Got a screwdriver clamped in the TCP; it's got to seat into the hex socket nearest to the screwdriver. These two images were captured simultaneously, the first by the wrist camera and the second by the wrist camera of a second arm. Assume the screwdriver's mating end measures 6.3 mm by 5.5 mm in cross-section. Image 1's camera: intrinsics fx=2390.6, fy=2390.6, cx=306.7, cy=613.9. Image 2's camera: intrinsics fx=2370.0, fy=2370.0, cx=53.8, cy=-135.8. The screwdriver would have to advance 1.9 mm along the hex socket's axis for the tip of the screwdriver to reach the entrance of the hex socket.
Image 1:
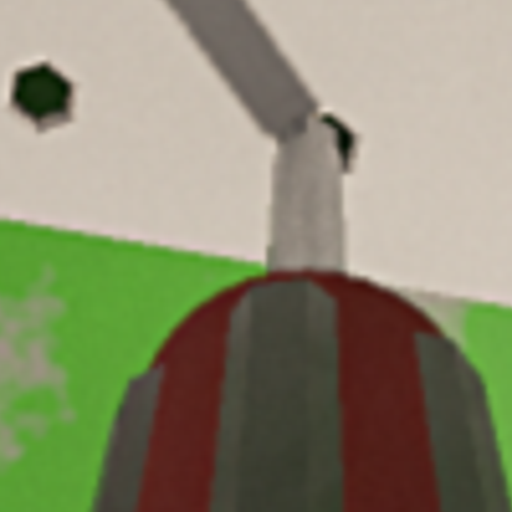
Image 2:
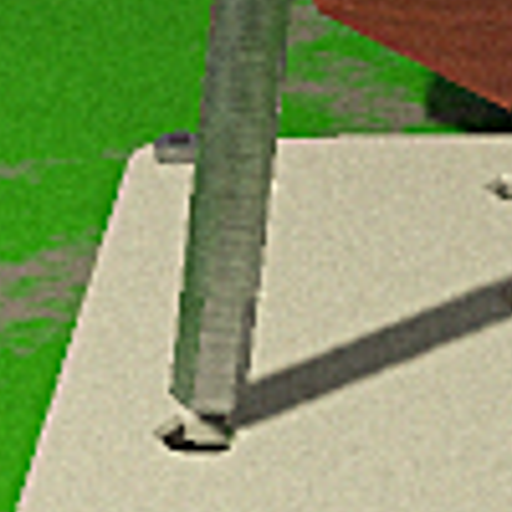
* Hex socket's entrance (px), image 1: [322, 146]
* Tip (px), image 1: [306, 145]
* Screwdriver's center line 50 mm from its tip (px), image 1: [306, 282]
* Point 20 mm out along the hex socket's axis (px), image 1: [324, 226]
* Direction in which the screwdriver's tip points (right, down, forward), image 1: [0.00, -0.39, 0.92]
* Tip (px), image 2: [207, 401]
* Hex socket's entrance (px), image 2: [200, 431]
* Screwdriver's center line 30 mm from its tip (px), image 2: [247, 47]
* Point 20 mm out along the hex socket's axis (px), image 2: [189, 198]
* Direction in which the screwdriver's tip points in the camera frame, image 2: [-0.09, 0.97, 0.21]
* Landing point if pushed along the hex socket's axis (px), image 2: [208, 422]
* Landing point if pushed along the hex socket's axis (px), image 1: [306, 138]
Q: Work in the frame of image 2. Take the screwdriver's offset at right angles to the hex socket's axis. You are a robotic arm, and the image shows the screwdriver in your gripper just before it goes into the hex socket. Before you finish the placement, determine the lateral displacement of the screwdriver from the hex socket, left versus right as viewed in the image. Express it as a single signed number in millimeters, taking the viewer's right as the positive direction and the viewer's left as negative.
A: +0.7 mm
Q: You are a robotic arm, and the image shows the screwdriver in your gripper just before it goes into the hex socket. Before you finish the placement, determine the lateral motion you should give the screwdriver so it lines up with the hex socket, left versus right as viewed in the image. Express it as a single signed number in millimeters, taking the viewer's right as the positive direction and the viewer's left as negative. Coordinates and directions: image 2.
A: -0.7 mm
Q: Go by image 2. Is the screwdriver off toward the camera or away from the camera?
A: away from the camera
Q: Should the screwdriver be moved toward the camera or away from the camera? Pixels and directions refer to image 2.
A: toward the camera
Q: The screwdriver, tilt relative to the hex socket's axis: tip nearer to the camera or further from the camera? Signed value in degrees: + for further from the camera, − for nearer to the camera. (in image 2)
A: -1
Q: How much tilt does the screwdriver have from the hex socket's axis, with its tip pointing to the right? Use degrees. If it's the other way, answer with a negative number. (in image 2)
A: -9
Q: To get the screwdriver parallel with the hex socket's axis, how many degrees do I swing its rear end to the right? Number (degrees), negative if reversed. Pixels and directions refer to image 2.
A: -9
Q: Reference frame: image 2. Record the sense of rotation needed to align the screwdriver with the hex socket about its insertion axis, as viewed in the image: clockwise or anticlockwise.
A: clockwise
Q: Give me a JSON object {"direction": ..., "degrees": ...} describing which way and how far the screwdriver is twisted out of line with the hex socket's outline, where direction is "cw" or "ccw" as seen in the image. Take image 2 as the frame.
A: {"direction": "ccw", "degrees": 11}
